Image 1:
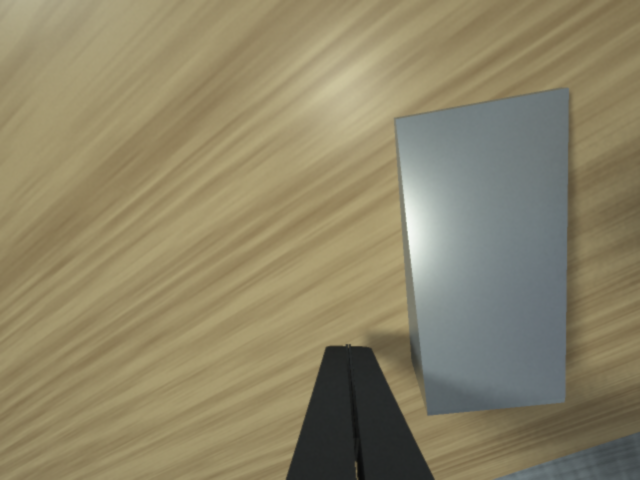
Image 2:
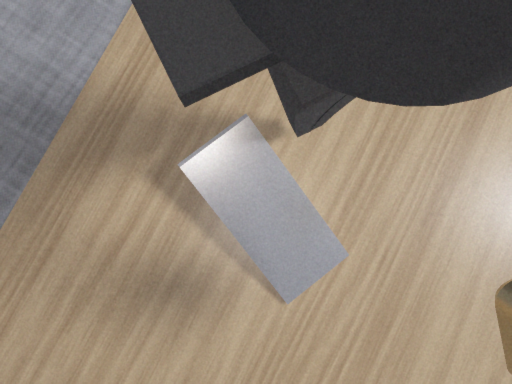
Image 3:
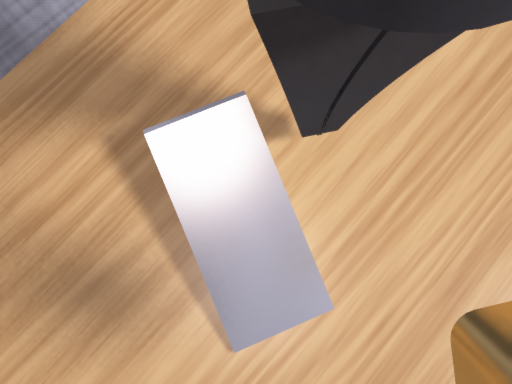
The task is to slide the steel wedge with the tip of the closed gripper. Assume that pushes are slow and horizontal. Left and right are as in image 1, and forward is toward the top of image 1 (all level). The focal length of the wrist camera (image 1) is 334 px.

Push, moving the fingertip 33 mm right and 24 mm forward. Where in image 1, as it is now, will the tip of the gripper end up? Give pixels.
(456, 299)

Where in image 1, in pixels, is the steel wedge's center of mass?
(479, 297)

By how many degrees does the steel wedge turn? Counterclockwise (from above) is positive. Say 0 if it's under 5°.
-9
